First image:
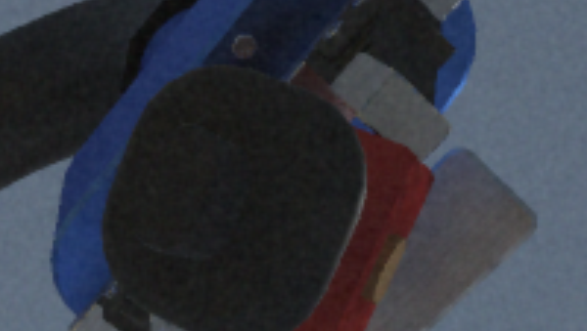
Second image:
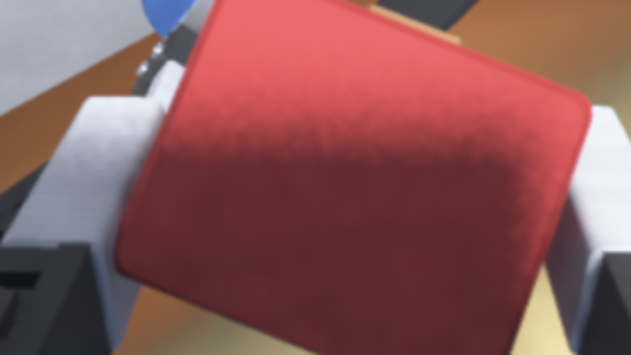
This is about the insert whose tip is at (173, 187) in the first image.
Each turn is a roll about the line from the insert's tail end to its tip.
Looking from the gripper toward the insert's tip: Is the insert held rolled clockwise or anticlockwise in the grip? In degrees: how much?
clockwise, 20°
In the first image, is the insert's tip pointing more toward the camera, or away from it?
toward
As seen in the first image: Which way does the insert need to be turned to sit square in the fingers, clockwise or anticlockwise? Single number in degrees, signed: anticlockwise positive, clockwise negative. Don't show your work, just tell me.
-20
